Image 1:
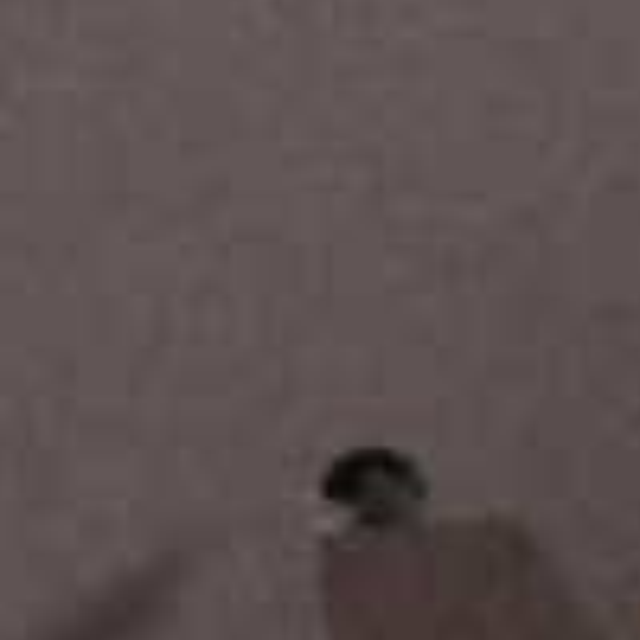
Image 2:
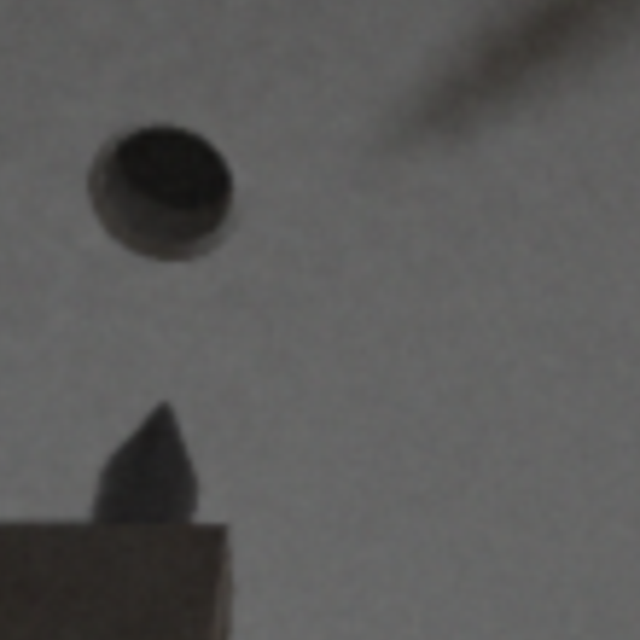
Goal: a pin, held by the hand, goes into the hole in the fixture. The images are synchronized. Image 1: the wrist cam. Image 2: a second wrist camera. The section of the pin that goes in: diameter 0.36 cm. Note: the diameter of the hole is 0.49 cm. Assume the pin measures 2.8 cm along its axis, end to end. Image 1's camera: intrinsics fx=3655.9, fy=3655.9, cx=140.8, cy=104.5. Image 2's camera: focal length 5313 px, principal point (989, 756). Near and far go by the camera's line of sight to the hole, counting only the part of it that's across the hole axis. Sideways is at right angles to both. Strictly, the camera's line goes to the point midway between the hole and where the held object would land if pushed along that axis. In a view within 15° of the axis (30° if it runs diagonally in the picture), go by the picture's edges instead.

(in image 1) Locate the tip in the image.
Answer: (375, 473)

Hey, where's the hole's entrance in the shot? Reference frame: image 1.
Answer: (369, 497)

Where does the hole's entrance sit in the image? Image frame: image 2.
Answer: (166, 191)

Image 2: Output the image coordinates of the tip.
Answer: (165, 408)

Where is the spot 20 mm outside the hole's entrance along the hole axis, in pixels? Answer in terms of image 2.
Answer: (81, 444)

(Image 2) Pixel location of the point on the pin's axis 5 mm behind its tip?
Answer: (150, 481)

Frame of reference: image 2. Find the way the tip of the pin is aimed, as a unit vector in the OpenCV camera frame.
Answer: [-0.02, -0.58, 0.82]

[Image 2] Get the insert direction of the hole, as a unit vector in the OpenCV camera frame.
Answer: [0.01, -0.52, 0.85]

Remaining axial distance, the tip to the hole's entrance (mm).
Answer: 7.2 mm

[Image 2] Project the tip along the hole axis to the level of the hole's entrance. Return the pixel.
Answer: (192, 319)

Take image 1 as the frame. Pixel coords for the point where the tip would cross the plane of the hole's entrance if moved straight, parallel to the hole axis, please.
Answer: (353, 403)

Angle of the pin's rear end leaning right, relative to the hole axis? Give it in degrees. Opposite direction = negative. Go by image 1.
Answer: -0.9

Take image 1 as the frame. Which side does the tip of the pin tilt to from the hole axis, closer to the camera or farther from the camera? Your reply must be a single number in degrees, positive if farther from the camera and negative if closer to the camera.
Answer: 4.0

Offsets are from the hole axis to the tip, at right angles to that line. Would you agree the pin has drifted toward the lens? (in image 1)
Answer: Yes

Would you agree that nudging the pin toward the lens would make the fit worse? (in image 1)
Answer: Yes
